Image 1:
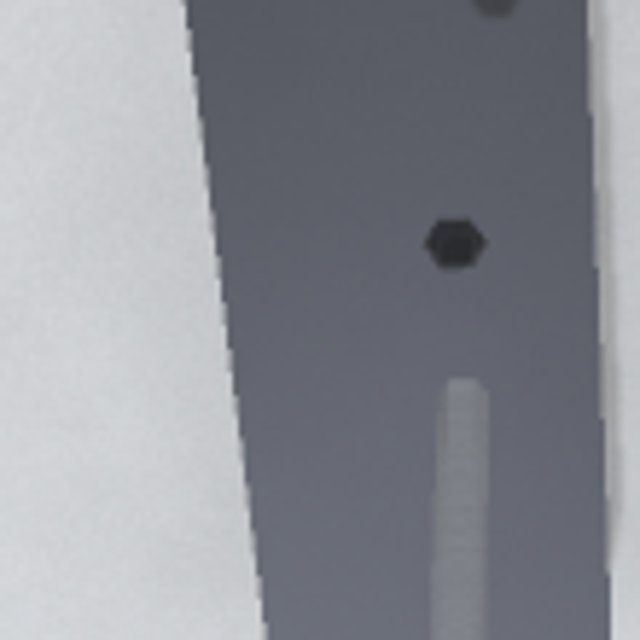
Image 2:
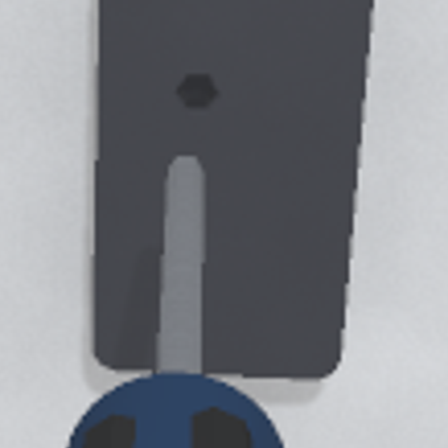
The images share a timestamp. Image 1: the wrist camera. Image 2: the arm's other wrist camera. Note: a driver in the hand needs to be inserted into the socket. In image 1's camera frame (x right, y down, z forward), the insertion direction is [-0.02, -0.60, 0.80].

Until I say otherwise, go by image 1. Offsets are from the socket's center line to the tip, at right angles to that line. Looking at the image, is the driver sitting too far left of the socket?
No
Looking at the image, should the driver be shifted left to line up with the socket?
Yes
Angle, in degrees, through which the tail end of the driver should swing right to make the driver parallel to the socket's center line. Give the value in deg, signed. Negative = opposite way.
-0.1
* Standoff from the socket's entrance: 25.5 mm
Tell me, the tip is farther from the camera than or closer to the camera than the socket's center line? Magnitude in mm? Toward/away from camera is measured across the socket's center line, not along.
Closer, 0.2 mm
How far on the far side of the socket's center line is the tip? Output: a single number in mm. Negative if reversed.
-0.2
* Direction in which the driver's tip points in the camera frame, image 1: [-0.02, -0.61, 0.80]
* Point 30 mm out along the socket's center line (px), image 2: (195, 184)
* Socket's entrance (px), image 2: (197, 93)
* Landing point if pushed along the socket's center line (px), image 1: (468, 242)
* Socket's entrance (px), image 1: (455, 244)
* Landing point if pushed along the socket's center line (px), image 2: (187, 93)
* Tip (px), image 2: (185, 169)
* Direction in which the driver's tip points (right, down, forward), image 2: [-0.03, -0.49, 0.87]
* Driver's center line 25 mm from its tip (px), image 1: (459, 574)
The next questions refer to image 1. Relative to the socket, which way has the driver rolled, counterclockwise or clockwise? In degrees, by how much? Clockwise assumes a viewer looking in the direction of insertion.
Hard to tell from this view: probably between 25.0 degrees clockwise and 7.0 degrees counterclockwise. A closer look or another angle would help.
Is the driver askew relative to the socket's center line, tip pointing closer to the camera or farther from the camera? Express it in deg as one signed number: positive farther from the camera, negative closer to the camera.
-0.4
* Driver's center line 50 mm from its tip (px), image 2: (179, 368)
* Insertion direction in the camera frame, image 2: [-0.03, -0.50, 0.86]
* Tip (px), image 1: (463, 394)
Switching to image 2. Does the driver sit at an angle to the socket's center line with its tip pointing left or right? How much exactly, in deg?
Right, 0.1 degrees
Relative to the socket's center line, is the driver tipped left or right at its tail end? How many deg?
Left, 0.1 degrees
